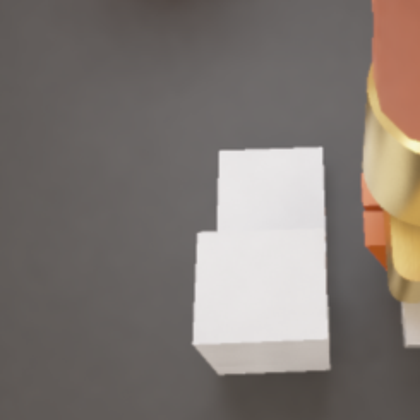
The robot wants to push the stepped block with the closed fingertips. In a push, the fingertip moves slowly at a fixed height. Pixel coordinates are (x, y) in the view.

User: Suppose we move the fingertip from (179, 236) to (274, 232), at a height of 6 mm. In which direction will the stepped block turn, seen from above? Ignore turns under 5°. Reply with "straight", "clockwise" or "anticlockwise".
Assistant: clockwise
